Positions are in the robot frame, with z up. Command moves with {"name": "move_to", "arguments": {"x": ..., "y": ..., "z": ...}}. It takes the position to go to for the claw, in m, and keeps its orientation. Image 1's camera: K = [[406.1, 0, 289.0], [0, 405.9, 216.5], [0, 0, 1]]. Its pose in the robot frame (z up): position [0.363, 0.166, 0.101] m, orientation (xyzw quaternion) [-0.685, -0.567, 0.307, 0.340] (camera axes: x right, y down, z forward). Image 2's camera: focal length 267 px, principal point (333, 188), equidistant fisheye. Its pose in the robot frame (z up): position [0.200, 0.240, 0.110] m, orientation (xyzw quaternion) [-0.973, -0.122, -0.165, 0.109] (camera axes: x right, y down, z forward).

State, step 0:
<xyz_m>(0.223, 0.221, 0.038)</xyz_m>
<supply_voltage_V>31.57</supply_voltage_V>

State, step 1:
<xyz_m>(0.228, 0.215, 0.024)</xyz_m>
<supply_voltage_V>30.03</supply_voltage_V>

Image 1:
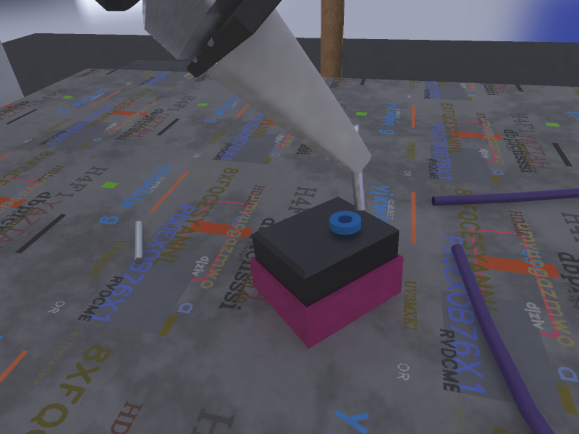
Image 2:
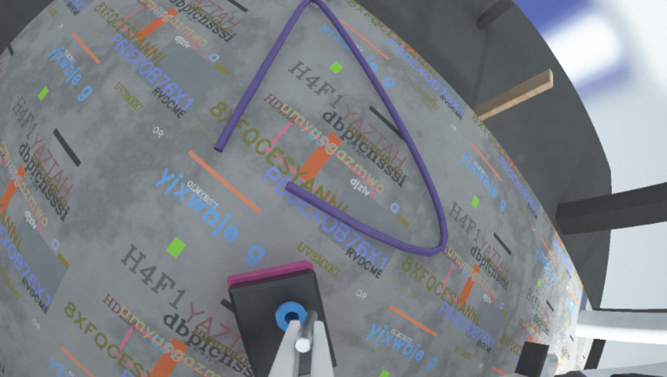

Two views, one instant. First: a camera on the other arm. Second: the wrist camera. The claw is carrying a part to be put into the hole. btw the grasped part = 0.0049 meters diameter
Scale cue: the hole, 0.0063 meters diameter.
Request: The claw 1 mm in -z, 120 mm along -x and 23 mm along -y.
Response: {"name": "move_to", "arguments": {"x": 0.108, "y": 0.192, "z": 0.023}}
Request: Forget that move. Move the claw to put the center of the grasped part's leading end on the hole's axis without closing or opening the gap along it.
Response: {"name": "move_to", "arguments": {"x": 0.222, "y": 0.210, "z": 0.023}}
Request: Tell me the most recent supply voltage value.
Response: 30.03 V
